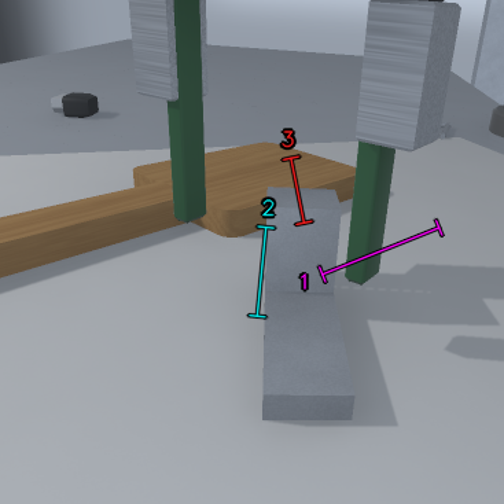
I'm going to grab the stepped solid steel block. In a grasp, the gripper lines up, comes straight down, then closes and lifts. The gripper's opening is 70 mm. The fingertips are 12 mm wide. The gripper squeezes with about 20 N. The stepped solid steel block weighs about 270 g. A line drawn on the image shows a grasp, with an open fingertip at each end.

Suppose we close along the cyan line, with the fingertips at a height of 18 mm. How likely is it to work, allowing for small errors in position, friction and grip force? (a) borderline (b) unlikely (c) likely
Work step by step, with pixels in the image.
Open fingertips: [266, 227] and [257, 316]
Way in: clear.
The fingers overlap it by 24 mm from their tips.
Width at the pads: 20 mm
Once gripped, the pads press on it head-on.
Weight: about 270 g
Center of mass: [300, 283], 19 mm horizontally from the middle of where it's gripped
The pads can hold that.
Answer: c
